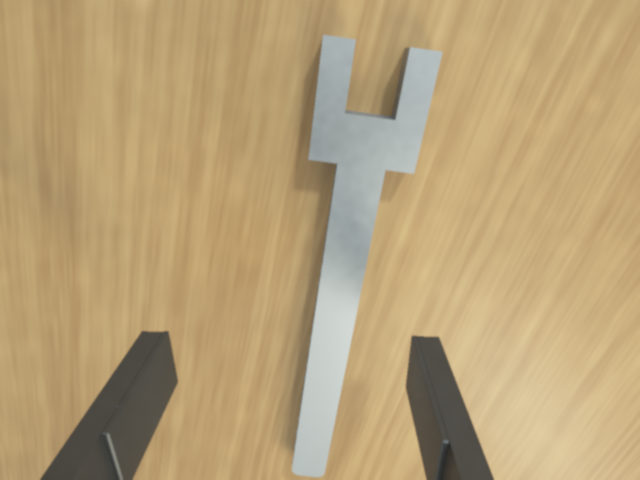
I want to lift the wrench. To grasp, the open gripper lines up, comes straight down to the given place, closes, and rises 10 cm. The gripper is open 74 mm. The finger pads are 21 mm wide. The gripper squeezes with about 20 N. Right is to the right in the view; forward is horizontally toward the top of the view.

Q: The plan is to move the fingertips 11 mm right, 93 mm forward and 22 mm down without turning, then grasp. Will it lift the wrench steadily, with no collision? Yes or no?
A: Yes
